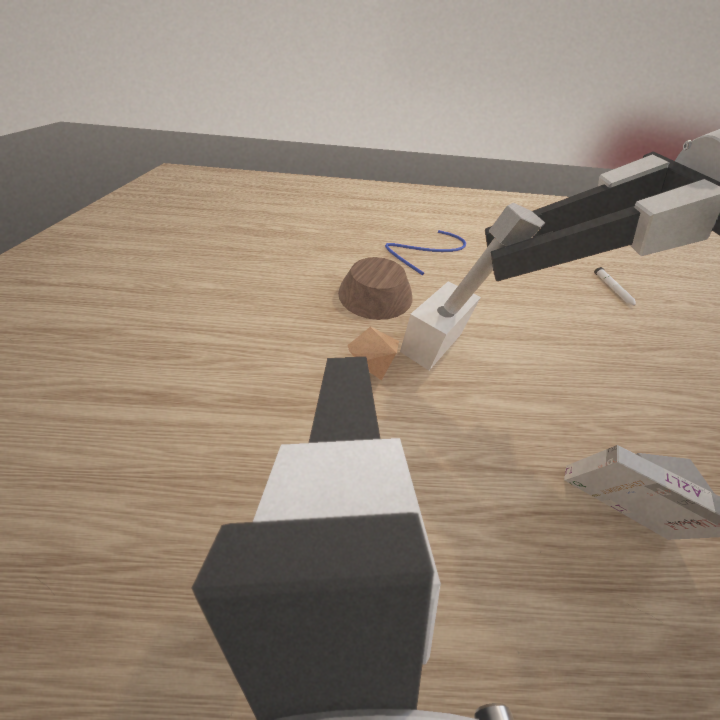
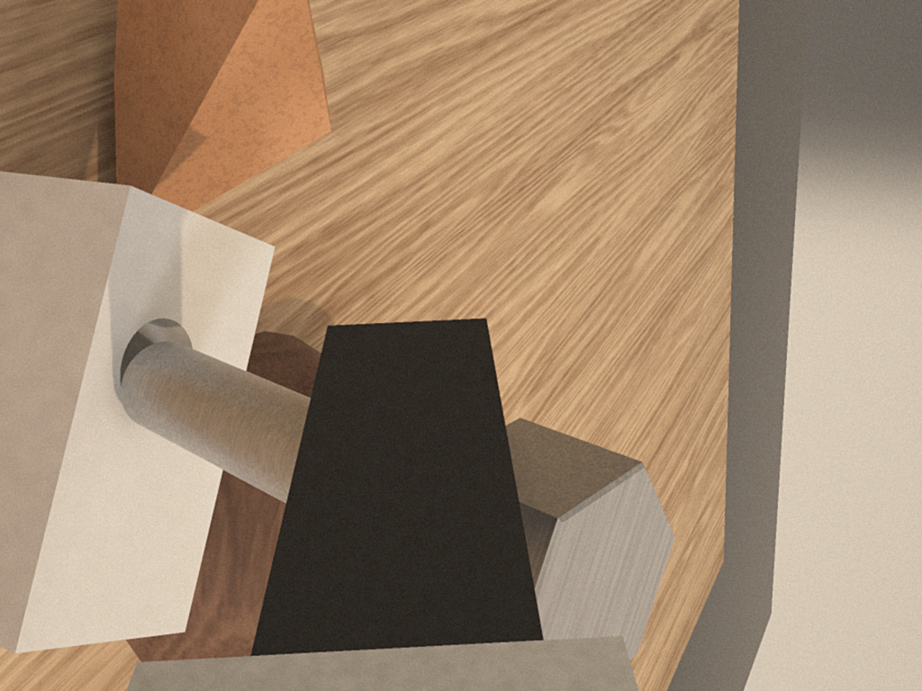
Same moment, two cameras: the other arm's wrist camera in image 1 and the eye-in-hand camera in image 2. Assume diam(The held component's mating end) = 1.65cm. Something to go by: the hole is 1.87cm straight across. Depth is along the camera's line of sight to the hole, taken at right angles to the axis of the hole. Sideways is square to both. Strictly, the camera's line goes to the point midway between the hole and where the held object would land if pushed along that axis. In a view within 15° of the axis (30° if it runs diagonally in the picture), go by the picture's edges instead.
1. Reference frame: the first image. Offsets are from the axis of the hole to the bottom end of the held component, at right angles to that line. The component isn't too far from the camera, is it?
Yes, it is.
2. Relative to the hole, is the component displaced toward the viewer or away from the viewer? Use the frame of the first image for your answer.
Away from the viewer
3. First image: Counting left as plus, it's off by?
-3.3 mm
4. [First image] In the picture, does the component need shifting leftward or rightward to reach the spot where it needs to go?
It needs shifting leftward.
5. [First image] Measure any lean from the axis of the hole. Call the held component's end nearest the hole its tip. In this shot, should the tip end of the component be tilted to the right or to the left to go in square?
It should be tilted to the right.
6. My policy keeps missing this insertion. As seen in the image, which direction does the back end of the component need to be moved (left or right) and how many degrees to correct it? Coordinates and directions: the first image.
Left, 13 degrees
